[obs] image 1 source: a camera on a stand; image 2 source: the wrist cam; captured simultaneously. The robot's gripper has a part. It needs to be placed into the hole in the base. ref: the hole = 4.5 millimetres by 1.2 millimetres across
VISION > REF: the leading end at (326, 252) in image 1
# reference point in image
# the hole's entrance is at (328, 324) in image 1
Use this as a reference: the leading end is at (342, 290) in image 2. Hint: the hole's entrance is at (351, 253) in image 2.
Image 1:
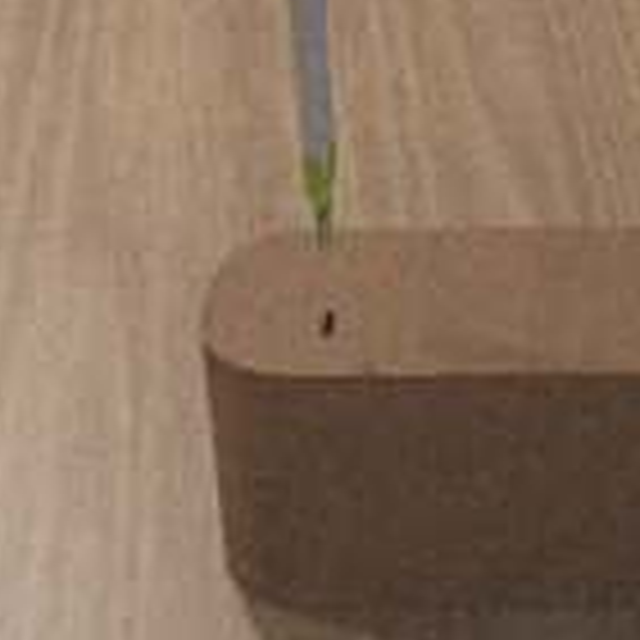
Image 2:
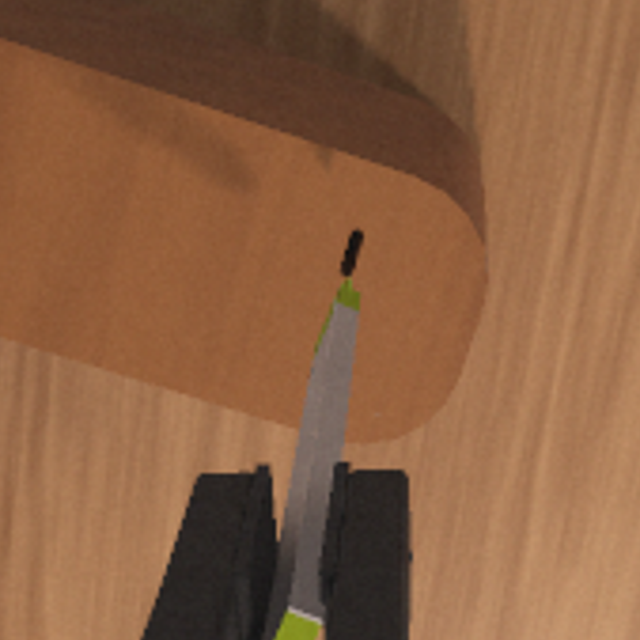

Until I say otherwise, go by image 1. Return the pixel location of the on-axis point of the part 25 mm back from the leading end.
(310, 31)
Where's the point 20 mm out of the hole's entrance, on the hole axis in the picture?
(315, 155)
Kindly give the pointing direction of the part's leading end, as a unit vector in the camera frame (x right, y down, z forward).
[-0.01, 0.88, 0.47]
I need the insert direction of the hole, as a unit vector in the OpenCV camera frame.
[-0.01, 0.88, 0.48]
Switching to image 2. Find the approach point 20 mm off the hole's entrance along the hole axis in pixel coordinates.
(341, 321)
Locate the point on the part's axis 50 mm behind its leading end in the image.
(308, 516)
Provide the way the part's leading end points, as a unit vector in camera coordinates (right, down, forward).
[0.00, -0.50, 0.86]
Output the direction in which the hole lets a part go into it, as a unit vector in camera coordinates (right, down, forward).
[-0.01, -0.50, 0.87]
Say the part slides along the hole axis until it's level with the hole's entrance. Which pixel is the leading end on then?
(346, 264)
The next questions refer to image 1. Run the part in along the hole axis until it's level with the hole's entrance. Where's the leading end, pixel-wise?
(331, 317)
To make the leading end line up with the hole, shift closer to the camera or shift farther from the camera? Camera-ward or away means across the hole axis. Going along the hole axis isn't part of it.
Closer
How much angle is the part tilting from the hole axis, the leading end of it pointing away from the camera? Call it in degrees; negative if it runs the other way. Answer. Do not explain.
-1
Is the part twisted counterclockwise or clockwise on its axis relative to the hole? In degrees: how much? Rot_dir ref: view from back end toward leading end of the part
Clockwise, 5 degrees
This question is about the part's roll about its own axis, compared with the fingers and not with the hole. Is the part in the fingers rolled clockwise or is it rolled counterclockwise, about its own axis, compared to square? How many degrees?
Clockwise, 25 degrees
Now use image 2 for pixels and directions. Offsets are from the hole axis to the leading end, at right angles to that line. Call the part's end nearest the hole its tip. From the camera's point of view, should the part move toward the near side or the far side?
Toward the near side.
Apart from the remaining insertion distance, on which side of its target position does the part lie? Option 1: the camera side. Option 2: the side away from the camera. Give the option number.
2
